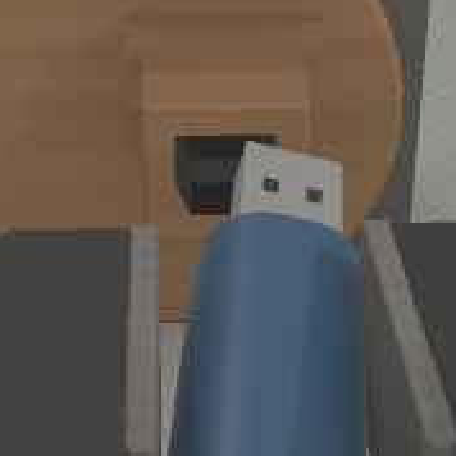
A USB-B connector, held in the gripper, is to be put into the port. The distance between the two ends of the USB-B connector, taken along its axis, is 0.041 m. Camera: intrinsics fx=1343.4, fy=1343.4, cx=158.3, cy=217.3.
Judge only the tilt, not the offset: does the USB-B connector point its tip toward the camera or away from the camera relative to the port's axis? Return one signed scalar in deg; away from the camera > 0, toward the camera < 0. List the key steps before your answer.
If it were straight, the USB-B connector would be seen about 30° from end-on
It's seen about 35° from end-on
Its back end leans 35 - 30 = 5° away from the camera, so its tip points toward the camera
So: -5
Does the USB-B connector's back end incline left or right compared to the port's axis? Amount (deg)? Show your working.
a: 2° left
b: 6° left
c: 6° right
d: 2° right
Tip at (282, 185)
30 mm back along its center line: (266, 446)
If it were straight, that would be at (308, 416)
The difference has a component of 44.0 px left
At about 15.4 px/mm, that's 44.0 / 15.4 = 2.9 mm
Its back end leans asin(2.9 / 30) = 6° that way, so its tip points right
So: b
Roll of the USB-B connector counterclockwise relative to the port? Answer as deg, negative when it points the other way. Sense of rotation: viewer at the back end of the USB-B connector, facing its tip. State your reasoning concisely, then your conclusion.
Across its tip, its midline runs from (236, 174) to (328, 196)
Matched to the port, that would run from (234, 183) to (330, 187)
So it's rolled about 14° clockwise
So: -14
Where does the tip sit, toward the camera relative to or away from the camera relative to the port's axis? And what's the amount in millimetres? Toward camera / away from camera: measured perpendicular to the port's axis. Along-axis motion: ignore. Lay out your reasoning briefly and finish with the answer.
Tip at (282, 185), port at (224, 176)
Gap along the axis ≈ 3.8 mm
Pushed straight in, it lands at (280, 163)
Its miss has a component of 8.1 px toward the camera
Scale that way ≈ 10.12 px/mm
Offset = 8.1 / 10.12 = 0.8 mm
So: Toward, 0.8 mm
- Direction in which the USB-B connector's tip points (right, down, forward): [0.11, -0.59, 0.80]
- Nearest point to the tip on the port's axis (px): (225, 198)
